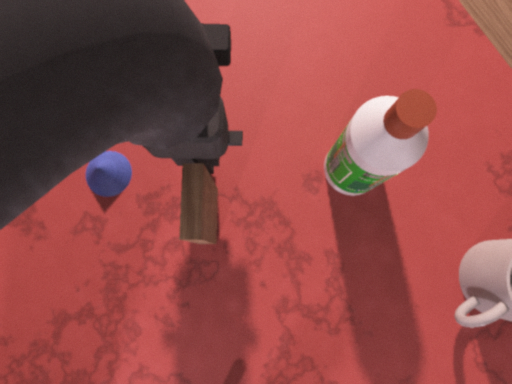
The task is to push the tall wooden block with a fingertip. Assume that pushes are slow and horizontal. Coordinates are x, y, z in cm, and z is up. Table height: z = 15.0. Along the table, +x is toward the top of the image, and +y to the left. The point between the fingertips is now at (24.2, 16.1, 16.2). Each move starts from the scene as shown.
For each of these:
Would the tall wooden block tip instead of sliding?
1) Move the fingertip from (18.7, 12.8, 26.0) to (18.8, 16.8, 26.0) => Yes
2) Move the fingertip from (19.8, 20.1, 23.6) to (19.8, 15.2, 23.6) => Yes
